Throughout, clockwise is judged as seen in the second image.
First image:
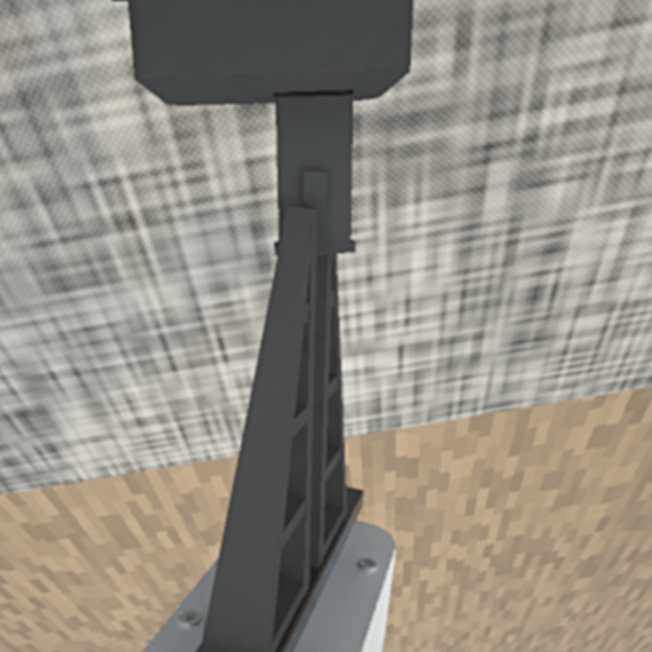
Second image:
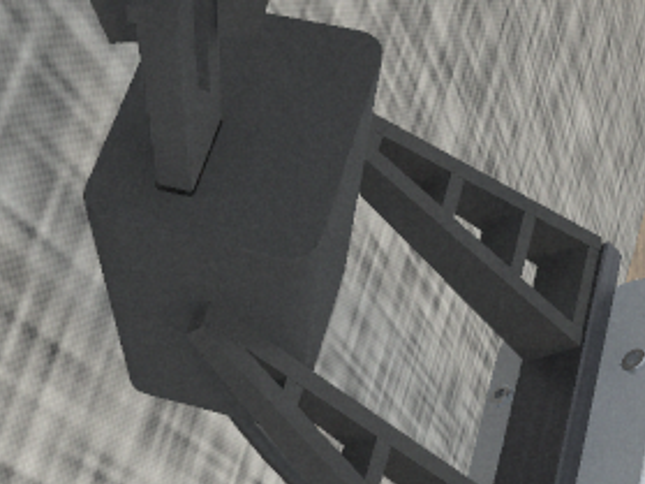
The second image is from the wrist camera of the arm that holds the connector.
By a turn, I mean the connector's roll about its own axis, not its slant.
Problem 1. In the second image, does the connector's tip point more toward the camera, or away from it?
away

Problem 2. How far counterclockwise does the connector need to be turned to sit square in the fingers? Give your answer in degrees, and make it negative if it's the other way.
20
